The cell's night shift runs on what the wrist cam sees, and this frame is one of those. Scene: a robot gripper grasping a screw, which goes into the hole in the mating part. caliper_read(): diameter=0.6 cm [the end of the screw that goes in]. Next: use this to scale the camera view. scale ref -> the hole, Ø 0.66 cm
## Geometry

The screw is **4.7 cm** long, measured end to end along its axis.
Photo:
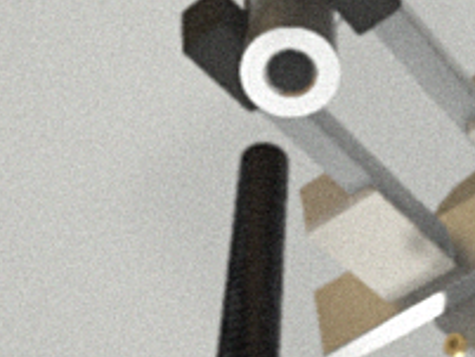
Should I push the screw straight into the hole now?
Not yet. Swing the screw's tail end 5.9° nearer to the camera, pivoting on its tip. Move the screw 2.4 mm to the right and 0.9 mm nearer to the camera. Then slide it straight in.

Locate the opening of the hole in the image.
(290, 73)

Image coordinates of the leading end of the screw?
(264, 160)

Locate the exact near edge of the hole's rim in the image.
(292, 51)

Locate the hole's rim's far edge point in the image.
(288, 94)

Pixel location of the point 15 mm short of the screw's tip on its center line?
(257, 248)

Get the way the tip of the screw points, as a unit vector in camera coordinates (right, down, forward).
[0.02, -0.61, 0.79]

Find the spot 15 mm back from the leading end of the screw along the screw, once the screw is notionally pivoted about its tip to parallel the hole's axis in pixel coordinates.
(257, 237)

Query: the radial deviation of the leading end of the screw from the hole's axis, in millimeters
2.5 mm

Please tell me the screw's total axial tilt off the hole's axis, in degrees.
5.9°
